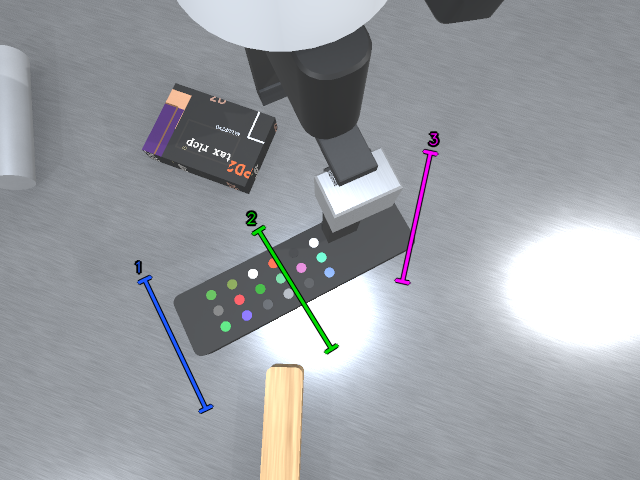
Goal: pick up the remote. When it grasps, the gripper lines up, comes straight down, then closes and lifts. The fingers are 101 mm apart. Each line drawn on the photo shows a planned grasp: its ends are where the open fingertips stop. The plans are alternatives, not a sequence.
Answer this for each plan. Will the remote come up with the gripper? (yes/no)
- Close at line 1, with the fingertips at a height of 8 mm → no
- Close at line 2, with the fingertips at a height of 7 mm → yes
